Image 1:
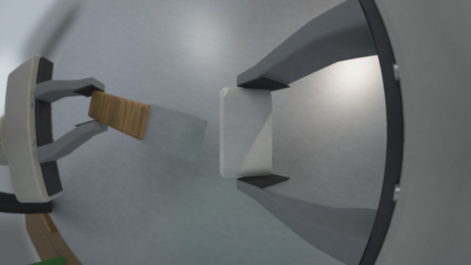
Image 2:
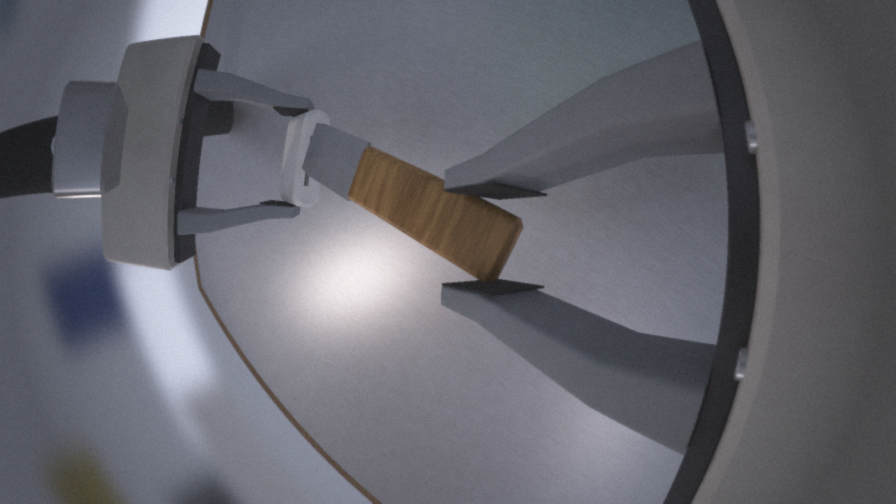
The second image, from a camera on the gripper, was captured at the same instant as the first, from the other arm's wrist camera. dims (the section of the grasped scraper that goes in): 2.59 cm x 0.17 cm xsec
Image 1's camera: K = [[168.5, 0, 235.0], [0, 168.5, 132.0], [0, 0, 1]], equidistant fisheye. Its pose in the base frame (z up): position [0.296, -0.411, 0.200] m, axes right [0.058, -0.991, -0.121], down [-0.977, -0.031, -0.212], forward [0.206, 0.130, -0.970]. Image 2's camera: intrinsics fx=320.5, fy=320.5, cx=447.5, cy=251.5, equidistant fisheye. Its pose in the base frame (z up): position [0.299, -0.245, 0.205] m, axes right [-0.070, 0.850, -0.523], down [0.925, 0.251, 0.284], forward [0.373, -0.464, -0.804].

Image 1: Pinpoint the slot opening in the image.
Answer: (219, 129)
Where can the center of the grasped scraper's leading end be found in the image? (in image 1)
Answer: (202, 142)
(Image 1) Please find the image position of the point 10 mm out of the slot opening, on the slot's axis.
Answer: (202, 129)
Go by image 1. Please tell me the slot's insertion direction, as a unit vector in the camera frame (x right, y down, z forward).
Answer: [0.99, 0.00, 0.10]
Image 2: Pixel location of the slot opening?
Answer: (309, 160)
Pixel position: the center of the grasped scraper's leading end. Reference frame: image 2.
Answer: (309, 145)
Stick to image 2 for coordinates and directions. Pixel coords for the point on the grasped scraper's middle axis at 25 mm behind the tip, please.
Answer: (338, 160)
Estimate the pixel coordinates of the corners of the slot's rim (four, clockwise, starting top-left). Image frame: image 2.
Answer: (310, 135), (315, 135), (308, 186), (303, 185)
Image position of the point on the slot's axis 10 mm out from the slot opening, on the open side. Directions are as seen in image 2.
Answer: (316, 160)
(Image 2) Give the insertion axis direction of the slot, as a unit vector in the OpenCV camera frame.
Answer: [-0.72, -0.23, 0.66]
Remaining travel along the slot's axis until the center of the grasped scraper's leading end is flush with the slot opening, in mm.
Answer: 9.8 mm
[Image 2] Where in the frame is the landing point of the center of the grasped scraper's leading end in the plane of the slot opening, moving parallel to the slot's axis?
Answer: (302, 146)
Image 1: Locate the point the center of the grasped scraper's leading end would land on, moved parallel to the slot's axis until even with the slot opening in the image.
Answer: (219, 142)
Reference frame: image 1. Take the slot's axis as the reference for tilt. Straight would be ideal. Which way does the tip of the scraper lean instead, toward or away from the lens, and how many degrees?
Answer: Toward the lens, 14°
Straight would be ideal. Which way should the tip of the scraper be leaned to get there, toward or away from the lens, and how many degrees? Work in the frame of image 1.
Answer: Away from the lens, 14°
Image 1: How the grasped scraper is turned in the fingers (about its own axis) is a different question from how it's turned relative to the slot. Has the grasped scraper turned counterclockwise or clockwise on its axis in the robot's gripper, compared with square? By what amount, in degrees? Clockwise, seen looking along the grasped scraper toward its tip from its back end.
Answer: 3° counterclockwise
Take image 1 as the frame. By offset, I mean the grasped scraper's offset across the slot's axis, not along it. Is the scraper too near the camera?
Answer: Yes
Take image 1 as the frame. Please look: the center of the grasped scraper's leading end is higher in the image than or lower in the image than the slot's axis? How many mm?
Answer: 6.9 mm lower
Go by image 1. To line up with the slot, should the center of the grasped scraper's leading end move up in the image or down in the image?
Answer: up
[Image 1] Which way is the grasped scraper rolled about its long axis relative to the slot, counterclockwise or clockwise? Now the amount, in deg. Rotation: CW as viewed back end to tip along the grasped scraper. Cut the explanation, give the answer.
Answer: 3° clockwise
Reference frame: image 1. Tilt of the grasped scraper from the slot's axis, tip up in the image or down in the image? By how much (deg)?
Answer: 16° down
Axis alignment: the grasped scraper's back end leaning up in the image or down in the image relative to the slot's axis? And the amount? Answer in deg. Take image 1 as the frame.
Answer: 16° up
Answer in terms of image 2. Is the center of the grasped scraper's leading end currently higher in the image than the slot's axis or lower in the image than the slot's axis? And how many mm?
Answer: 7.6 mm higher
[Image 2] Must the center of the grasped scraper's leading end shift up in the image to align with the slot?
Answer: no
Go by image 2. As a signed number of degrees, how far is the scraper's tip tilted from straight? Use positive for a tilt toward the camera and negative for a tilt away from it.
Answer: +11°
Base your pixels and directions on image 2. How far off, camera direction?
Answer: 3.6 mm too close to the camera.
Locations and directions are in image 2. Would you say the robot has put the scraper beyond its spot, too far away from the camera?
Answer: No
